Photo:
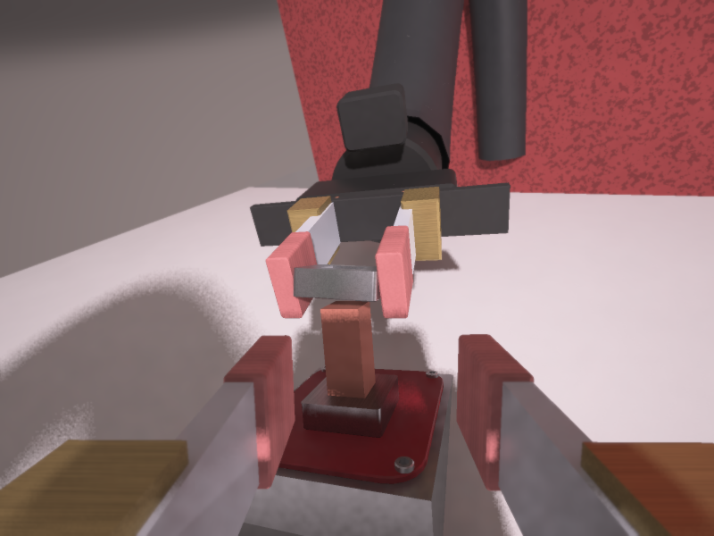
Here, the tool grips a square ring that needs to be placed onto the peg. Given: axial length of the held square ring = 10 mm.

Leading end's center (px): [344, 294]
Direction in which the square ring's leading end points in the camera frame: [-0.03, 1.00, 0.06]
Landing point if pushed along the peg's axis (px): [345, 304]
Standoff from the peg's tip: 4.0 mm
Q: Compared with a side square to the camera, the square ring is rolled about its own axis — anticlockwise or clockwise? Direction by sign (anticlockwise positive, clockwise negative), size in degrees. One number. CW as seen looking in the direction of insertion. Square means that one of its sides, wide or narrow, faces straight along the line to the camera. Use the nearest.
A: -16.0
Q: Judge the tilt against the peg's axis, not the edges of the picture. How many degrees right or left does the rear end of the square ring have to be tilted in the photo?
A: 6.0° left.
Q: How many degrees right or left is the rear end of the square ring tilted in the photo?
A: 6.0° right.
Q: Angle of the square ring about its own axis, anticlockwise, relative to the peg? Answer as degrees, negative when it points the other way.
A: 4.3
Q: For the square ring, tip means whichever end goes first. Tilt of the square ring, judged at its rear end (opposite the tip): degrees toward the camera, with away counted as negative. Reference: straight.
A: -1.6°
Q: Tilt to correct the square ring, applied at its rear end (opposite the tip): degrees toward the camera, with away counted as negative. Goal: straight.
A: 1.6°
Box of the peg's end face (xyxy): [320, 300, 369, 309]
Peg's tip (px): [345, 304]
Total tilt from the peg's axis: 6.2 degrees
